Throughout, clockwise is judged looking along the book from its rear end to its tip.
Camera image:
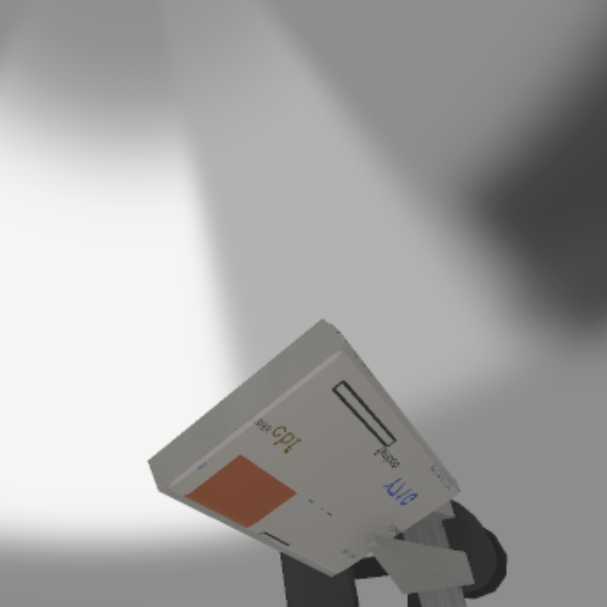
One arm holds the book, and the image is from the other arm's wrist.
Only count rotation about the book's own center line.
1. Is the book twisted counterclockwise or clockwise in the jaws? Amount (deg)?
clockwise, 22°
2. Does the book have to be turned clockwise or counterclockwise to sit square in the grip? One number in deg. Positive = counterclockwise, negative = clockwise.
22
